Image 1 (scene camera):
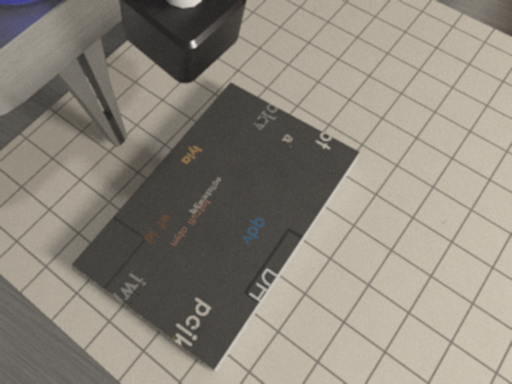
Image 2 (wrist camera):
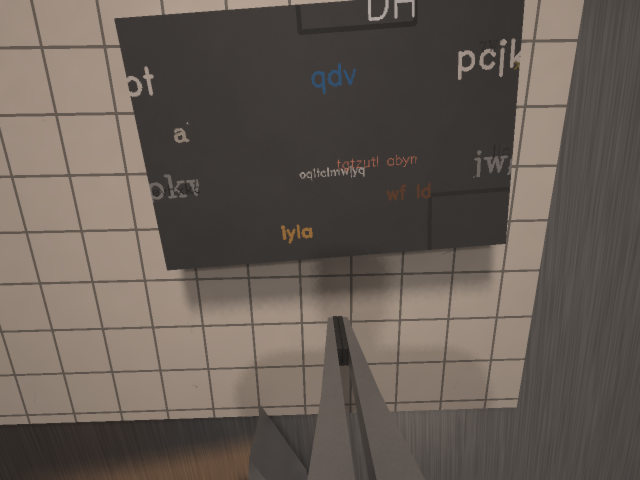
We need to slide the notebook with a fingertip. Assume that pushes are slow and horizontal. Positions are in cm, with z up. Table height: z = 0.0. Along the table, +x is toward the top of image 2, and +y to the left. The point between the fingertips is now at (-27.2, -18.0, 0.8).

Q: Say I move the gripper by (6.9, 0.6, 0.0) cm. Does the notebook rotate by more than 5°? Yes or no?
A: No
